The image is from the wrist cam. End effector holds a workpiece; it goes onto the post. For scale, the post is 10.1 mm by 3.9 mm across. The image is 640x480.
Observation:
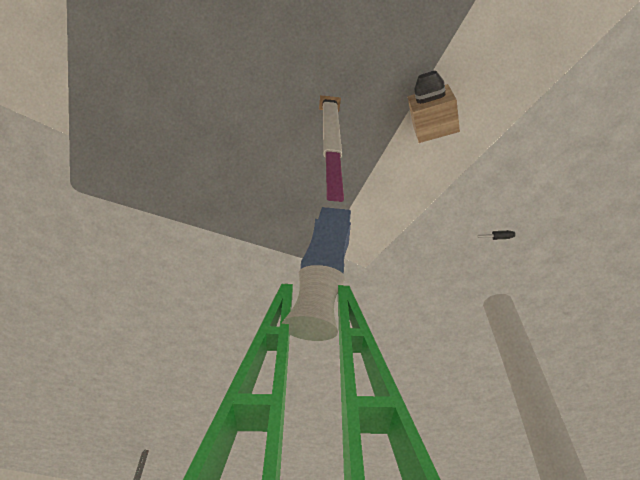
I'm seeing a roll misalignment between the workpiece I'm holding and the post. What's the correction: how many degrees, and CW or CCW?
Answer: 4° CW
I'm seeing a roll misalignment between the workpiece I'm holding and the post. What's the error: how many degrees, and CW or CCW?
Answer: 4° CCW
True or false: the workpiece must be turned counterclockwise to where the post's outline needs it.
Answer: False
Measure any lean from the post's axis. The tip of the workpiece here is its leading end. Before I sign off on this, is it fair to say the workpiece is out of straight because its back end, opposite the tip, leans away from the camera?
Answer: No
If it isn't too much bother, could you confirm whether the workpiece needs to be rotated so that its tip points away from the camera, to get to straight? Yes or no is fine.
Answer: No
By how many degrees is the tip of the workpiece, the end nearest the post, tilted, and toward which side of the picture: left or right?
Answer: 7° to the right
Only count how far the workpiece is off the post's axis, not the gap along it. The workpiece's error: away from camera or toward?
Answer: Away from the camera.
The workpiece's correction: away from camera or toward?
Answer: Toward the camera.
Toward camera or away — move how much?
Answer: 3.8 mm toward the camera.
